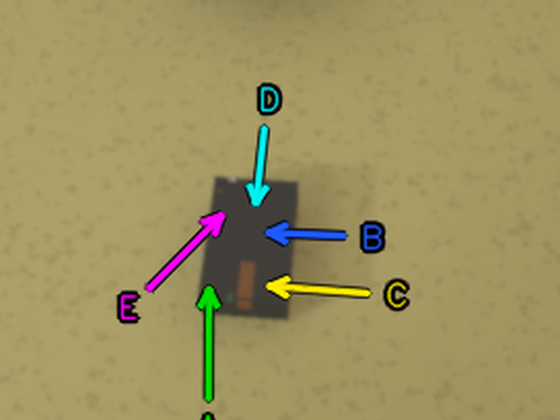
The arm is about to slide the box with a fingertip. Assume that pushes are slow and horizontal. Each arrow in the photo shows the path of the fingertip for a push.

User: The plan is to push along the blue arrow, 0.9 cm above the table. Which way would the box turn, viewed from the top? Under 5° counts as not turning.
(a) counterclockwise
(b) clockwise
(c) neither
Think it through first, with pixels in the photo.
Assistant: The push goes from (343, 235) to (269, 232).
In the photo, it goes mostly left.
The center of mass is at (250, 247).
The push's line passes above the center of mass.
Pushing left, above the center of mass, turns it counterclockwise.
Answer: a
